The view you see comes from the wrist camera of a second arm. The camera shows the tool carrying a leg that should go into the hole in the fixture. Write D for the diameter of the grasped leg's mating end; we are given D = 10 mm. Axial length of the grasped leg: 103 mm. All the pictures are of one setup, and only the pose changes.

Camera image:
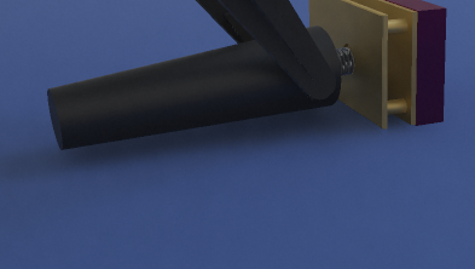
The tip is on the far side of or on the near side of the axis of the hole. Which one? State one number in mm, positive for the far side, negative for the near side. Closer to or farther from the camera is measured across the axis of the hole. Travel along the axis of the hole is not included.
-2.1
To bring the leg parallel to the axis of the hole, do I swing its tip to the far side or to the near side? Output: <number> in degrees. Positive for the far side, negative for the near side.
-3
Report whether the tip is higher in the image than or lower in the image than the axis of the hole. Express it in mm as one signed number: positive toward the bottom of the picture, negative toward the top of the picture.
0.7
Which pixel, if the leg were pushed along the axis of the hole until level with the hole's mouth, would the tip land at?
(350, 60)
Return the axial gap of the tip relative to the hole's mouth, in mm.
0.6

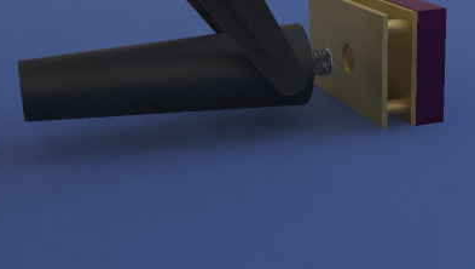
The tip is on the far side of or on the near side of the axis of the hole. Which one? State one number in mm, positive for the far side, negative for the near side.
-1.8
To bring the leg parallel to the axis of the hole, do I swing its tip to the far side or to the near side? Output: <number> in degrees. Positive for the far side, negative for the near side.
1
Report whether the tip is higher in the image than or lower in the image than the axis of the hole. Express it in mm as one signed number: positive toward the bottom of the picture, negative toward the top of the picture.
0.1
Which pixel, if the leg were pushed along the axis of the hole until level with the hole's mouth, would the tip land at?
(349, 58)
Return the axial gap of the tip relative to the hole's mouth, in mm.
8.4

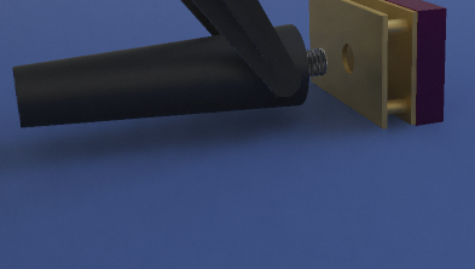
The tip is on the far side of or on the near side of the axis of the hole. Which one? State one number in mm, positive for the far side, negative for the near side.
0.0
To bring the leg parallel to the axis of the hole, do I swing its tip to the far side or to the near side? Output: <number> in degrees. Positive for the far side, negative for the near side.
0
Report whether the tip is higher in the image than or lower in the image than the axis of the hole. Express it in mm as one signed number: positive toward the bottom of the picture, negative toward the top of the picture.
0.0
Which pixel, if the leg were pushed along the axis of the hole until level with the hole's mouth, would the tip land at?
(348, 58)
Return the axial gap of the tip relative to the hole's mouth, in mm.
9.8

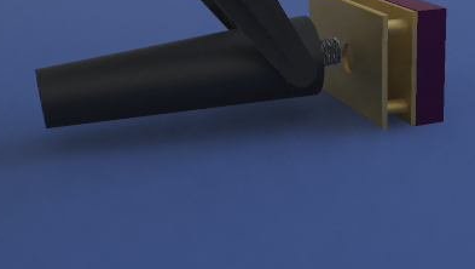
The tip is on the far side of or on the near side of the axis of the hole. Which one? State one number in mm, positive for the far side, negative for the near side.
2.1
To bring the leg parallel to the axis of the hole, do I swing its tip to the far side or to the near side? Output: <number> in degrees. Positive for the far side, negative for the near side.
1
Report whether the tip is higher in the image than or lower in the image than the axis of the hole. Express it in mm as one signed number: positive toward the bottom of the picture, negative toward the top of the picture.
-3.3
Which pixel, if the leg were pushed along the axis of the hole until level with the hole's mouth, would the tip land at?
(344, 49)
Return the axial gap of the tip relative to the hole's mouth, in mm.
3.0

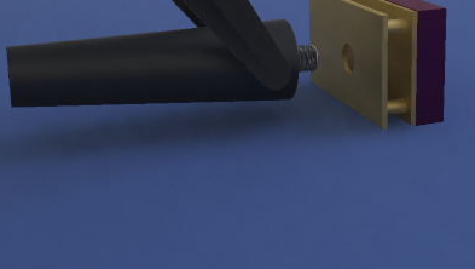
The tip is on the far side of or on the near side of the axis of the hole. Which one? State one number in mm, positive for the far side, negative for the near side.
4.4
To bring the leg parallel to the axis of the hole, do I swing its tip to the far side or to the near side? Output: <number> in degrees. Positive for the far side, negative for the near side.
0
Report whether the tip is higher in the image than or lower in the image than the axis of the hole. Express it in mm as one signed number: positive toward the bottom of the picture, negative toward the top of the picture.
-1.7
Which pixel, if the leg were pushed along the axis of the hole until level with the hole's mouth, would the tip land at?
(342, 54)
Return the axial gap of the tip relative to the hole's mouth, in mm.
11.4
